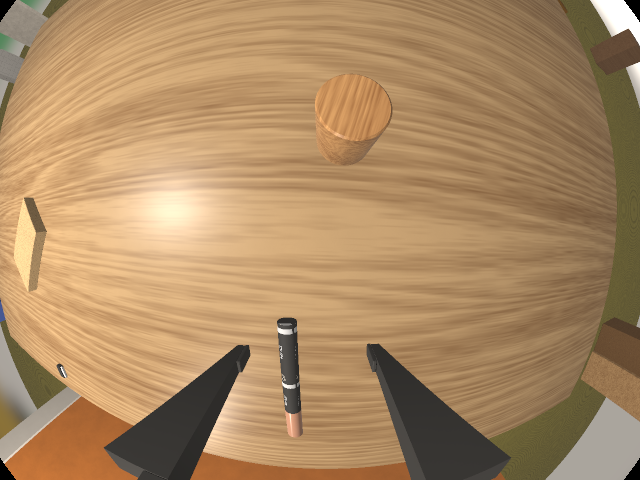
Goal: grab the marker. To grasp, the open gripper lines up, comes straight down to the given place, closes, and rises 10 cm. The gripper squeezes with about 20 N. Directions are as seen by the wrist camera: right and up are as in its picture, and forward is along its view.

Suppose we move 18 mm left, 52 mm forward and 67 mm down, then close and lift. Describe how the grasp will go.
It's held firmly, and lifts cleanly.

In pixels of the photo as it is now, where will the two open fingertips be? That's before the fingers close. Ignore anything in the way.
[253, 386] and [333, 387]

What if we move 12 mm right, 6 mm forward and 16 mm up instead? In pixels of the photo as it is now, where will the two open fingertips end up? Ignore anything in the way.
[267, 326] and [382, 322]

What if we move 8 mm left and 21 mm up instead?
[235, 319] and [354, 319]
